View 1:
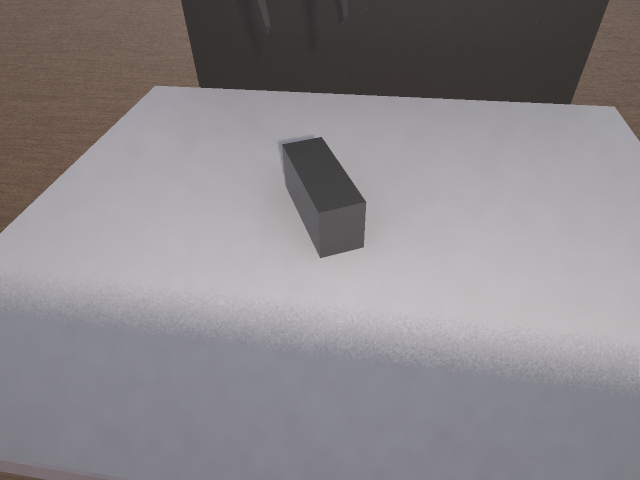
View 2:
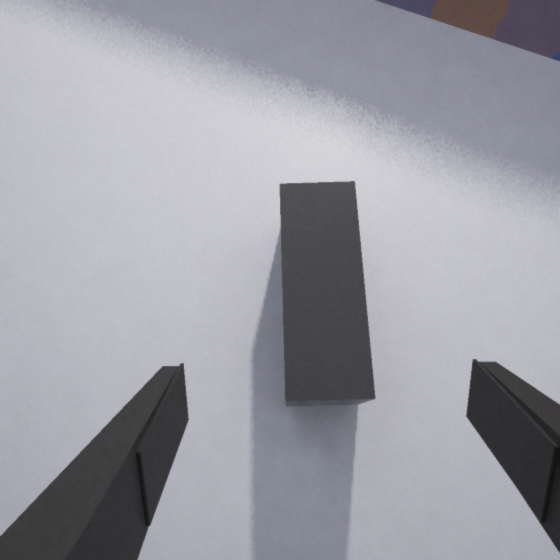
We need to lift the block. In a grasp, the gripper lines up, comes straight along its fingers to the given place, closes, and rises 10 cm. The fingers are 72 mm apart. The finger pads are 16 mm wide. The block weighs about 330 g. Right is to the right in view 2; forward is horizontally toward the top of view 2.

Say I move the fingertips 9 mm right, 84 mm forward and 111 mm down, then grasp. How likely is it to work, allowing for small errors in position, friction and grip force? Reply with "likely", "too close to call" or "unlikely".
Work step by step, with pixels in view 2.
Open fingertips: [257, 255] and [384, 252]
Their height above the table: 67 mm
Way in: clear.
Between the pads: nothing. They close 5 mm short of it.
Answer: unlikely

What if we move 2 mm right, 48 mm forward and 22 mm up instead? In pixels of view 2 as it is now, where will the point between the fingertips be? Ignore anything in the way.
[337, 179]

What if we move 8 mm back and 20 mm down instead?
[322, 423]

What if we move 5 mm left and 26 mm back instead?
[309, 501]

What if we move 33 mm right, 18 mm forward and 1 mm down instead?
[446, 321]

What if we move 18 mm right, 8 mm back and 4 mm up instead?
[403, 423]

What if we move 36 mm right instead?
[470, 389]

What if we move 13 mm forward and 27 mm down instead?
[318, 355]
